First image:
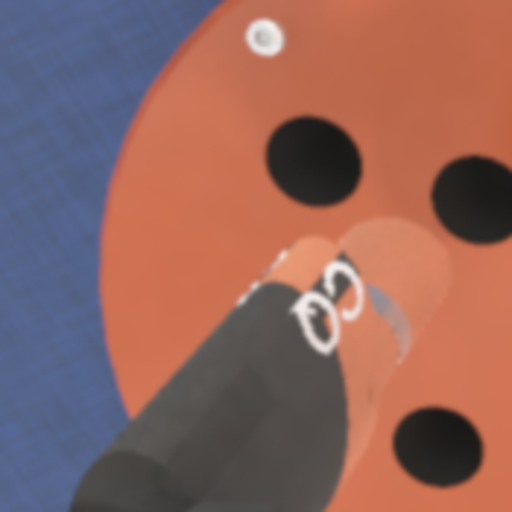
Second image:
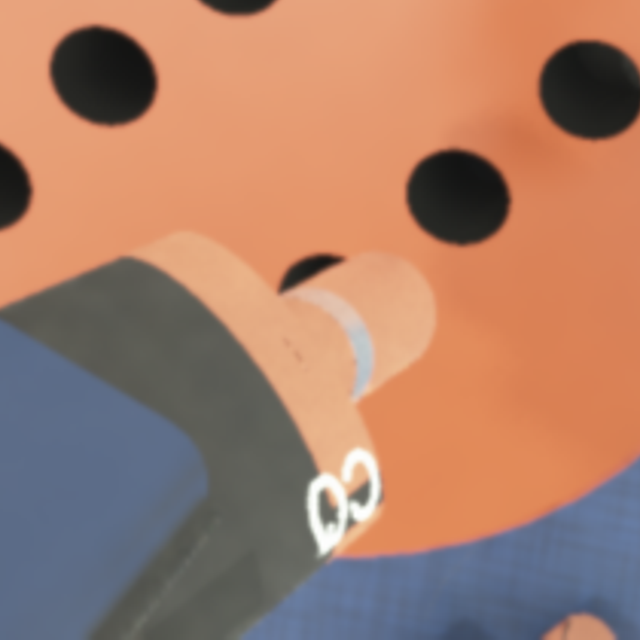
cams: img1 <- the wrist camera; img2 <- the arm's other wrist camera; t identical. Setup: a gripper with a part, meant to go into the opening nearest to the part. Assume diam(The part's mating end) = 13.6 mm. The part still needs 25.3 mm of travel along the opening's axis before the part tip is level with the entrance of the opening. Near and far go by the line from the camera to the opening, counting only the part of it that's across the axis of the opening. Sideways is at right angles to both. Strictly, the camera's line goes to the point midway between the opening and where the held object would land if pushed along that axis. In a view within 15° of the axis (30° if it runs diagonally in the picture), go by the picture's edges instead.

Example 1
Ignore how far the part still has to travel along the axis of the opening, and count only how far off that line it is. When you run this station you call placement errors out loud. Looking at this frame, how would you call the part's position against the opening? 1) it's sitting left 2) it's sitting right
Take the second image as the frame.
2
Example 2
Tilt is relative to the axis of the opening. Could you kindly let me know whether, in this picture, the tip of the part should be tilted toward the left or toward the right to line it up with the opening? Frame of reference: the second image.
The tip should be tilted toward the left.
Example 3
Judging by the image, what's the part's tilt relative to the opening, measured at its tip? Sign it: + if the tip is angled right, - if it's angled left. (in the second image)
14°
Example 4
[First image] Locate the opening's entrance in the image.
[479, 200]
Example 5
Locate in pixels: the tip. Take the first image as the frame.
[398, 261]
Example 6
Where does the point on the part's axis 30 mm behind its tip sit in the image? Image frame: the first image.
[262, 442]
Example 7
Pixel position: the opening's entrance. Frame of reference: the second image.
[458, 197]
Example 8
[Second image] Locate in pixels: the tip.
[384, 308]
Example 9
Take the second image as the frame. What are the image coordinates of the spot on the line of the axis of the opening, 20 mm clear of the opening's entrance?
[396, 272]
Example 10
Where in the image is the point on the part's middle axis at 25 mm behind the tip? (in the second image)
[225, 406]
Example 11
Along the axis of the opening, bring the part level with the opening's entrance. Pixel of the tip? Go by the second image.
[463, 208]
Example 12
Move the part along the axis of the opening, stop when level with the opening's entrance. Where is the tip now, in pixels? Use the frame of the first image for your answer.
[484, 191]
